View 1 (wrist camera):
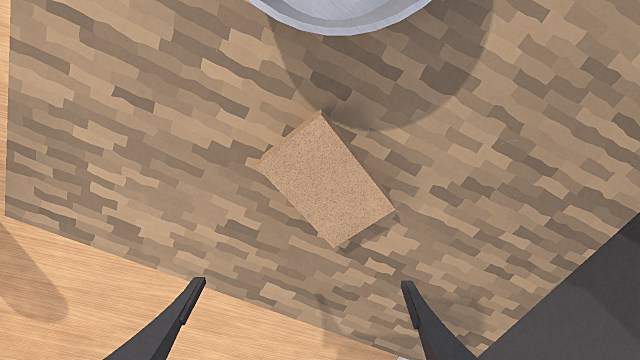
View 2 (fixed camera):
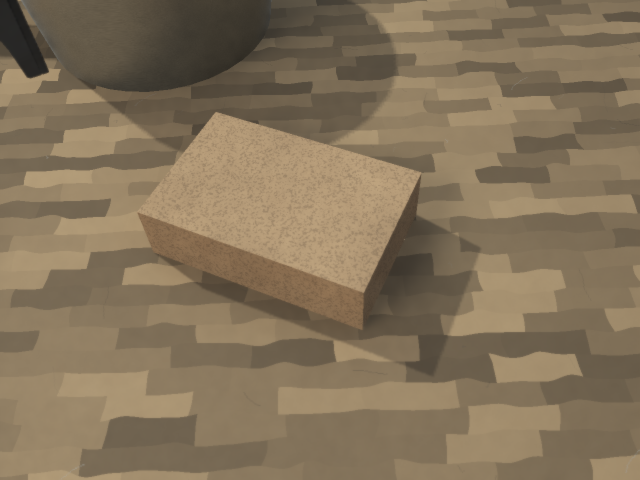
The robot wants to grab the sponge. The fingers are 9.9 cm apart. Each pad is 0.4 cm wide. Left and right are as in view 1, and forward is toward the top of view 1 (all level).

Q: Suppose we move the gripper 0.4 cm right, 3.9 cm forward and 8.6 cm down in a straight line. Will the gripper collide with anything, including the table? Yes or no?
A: No
